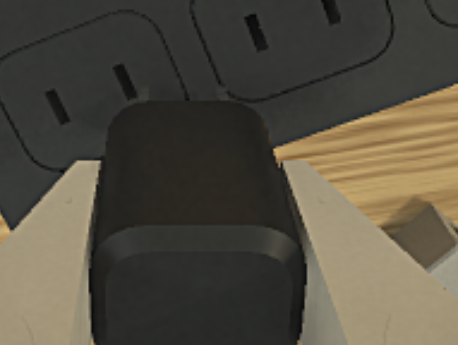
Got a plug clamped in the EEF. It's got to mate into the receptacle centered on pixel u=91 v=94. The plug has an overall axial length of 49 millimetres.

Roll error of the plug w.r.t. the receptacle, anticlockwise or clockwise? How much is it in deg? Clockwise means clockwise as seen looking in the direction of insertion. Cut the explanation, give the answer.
22° clockwise
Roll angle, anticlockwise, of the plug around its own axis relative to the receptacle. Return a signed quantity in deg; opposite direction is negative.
-22
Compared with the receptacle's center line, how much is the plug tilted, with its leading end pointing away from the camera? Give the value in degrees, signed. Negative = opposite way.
-1
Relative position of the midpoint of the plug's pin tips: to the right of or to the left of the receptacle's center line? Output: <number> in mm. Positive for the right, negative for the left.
15.5
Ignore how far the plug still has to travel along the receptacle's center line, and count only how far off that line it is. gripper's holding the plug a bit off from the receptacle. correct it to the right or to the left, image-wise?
to the left
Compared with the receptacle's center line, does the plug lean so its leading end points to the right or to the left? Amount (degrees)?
0°
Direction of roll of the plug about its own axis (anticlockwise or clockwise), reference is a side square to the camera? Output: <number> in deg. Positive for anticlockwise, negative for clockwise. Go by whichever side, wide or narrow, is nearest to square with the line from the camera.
-4
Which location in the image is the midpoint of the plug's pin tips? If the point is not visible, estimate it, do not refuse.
(182, 102)
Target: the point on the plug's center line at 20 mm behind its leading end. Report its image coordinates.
(187, 167)
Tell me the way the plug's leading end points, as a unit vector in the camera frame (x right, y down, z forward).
[0.00, -0.36, 0.93]
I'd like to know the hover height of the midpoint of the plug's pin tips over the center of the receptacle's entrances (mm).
3.2
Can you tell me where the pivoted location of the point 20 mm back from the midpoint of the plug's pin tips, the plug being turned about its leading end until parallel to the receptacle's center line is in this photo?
(187, 165)
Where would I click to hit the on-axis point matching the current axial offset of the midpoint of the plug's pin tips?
(89, 102)
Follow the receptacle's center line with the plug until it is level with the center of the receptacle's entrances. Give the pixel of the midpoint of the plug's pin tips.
(182, 94)
